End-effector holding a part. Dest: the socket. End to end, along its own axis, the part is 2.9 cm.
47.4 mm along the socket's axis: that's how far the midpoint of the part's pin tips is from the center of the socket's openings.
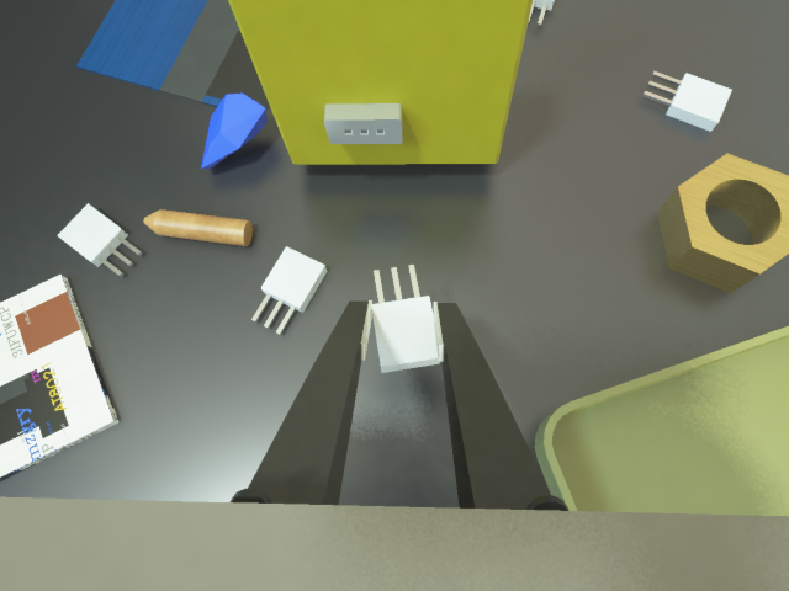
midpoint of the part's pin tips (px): [393, 268]
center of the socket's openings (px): [364, 132]
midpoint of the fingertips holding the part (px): [402, 308]
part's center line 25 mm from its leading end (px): [408, 350]
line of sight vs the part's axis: 64°
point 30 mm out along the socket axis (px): [360, 218]
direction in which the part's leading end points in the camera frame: [-0.16, -0.91, 0.39]
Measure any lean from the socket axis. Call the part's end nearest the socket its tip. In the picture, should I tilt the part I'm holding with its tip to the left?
No
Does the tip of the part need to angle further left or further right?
Further right
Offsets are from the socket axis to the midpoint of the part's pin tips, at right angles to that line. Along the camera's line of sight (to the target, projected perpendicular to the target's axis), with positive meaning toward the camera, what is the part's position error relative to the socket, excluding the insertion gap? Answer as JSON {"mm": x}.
{"mm": 4.1}
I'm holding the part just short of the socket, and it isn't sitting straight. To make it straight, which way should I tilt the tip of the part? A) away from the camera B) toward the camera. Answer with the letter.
B
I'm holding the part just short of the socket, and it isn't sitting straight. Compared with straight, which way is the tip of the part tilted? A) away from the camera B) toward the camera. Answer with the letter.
A
